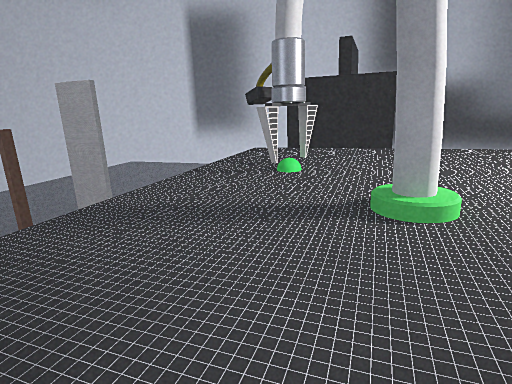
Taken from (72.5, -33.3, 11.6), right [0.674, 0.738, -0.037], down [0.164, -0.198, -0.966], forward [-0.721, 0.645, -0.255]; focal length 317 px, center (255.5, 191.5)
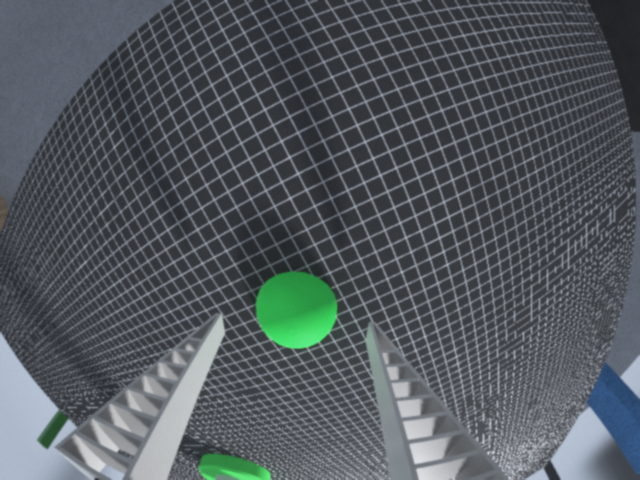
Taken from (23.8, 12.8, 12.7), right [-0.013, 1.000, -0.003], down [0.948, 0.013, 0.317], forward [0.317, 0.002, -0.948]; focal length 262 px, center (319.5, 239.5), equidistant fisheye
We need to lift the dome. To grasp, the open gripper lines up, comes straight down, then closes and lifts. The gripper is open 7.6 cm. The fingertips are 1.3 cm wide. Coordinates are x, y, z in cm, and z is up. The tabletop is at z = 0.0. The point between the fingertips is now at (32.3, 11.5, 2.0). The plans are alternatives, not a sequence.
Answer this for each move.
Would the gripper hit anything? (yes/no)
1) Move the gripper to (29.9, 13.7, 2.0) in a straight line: no
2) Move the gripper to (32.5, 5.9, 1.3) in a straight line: yes
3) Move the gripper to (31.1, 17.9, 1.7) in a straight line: yes
